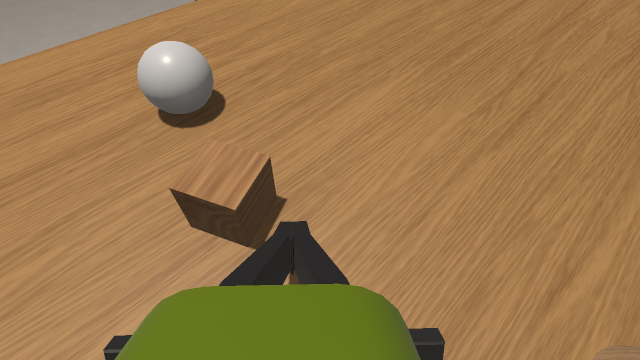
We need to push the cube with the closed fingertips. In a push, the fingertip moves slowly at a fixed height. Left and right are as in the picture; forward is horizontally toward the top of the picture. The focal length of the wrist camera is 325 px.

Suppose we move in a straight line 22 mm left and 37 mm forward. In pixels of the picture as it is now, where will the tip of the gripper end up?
[259, 180]

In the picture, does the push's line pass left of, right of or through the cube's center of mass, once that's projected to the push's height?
Right of it

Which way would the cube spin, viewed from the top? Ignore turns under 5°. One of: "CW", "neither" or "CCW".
CCW

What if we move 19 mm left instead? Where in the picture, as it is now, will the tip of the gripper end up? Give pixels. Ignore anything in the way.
[257, 237]
